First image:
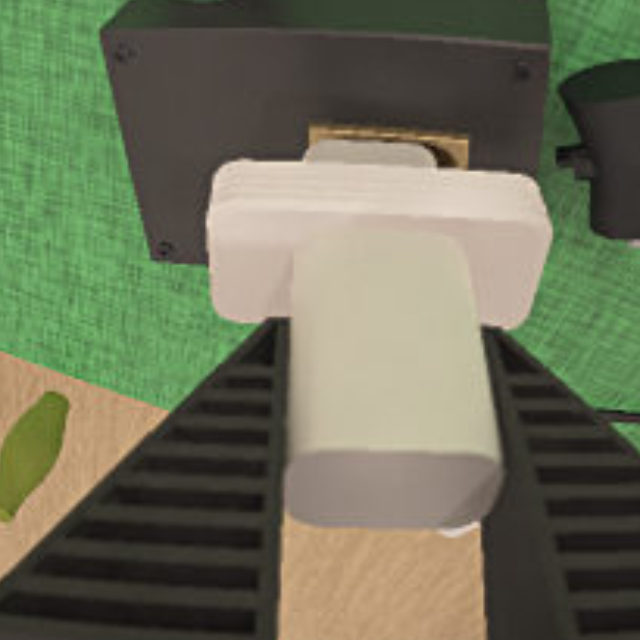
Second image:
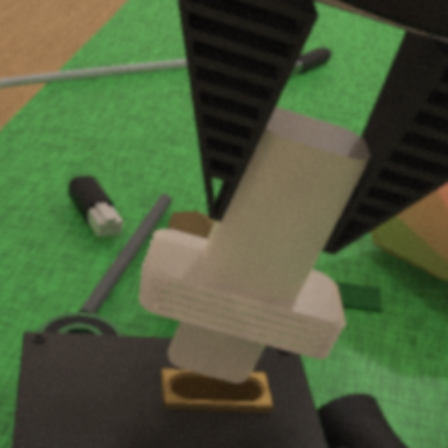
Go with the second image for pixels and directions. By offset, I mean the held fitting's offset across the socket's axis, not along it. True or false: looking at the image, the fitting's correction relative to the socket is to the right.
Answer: True

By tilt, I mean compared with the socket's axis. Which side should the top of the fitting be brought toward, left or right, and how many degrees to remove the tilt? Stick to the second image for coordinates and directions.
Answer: Left, 12°

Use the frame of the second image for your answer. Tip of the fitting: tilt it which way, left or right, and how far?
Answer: 12° to the right

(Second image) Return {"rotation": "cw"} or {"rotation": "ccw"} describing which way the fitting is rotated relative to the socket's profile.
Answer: {"rotation": "cw"}

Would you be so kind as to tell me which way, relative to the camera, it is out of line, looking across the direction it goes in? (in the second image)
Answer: Away from the camera
